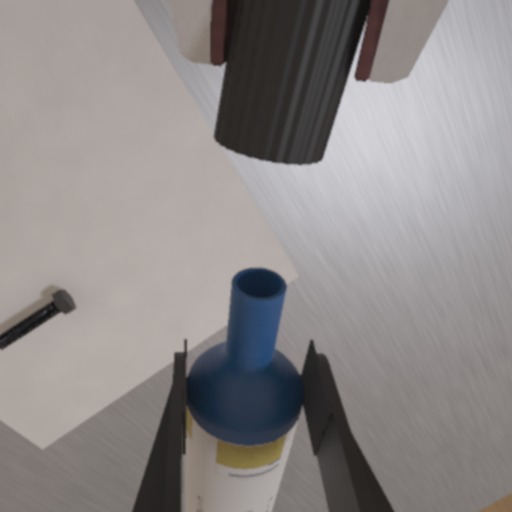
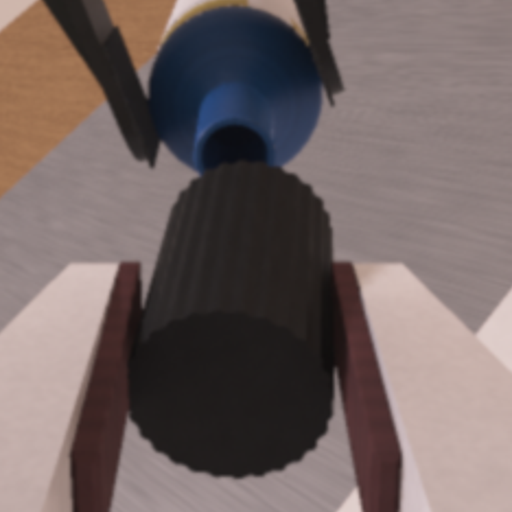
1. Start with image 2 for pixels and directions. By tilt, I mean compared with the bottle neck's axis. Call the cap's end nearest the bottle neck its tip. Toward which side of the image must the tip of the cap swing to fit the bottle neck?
Left
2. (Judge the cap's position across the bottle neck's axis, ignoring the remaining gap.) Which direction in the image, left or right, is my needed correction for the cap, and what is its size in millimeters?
Left, 1.5 mm
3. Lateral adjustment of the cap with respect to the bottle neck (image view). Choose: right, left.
Left
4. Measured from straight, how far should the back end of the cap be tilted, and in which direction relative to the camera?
10°, toward the camera
